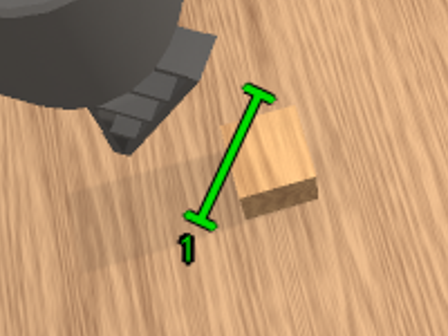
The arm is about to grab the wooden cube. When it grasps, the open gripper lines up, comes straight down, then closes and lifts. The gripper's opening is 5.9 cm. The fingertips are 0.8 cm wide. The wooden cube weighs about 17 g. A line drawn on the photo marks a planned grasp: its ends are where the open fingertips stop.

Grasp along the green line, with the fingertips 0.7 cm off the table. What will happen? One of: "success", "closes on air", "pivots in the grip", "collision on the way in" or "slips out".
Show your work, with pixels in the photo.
Open fingertips: (200, 220) and (259, 93)
Way in: clear.
The fingers overlap it by 2.3 cm from their tips.
They meet a corner or a slope.
That's too steep for friction to hold.
Answer: slips out
